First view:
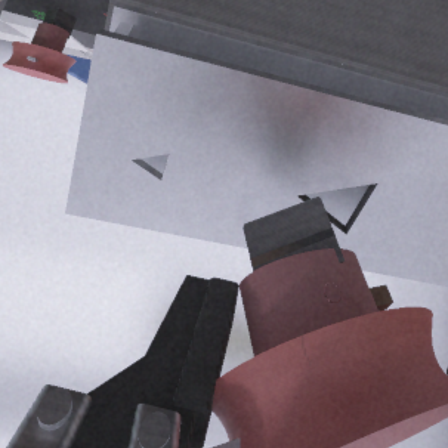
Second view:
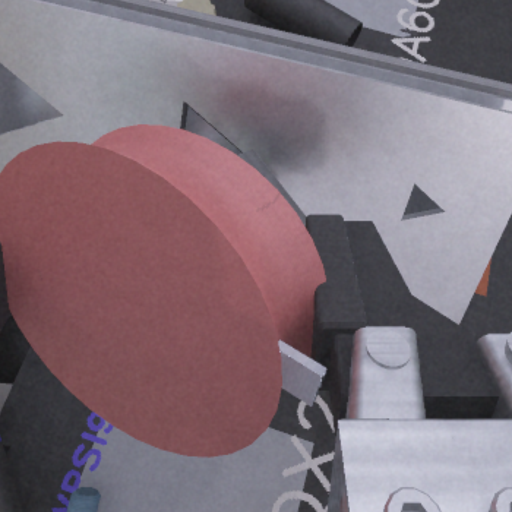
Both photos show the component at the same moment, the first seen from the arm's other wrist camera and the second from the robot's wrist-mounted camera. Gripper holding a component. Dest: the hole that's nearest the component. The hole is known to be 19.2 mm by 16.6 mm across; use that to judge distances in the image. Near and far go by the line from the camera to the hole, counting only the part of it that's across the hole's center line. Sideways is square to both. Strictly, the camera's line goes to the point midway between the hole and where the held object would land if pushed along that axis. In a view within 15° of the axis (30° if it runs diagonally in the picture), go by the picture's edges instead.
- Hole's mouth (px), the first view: [340, 205]
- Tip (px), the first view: [284, 219]
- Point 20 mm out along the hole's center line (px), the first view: [351, 281]
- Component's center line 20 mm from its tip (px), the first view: [313, 312]
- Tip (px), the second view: [265, 199]
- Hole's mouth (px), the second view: [204, 150]
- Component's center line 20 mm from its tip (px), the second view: [209, 234]
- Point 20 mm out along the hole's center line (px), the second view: [171, 193]
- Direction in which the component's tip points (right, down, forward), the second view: [0.44, -0.17, 0.88]
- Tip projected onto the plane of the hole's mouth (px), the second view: [273, 178]
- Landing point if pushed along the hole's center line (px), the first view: [283, 186]
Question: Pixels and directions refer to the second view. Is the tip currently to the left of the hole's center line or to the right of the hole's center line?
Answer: Right
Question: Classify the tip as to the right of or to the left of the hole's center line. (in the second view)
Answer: Right
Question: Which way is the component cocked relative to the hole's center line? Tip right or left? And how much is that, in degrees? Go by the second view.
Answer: 20 degrees right
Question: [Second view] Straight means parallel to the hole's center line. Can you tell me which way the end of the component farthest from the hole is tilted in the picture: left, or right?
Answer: Left
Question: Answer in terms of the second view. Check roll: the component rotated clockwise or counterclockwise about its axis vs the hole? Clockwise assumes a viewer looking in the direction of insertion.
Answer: Clockwise
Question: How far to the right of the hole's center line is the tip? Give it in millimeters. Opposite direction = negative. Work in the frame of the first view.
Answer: -14.1
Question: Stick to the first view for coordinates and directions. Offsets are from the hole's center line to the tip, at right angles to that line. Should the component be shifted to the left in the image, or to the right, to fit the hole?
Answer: It should be shifted to the right.
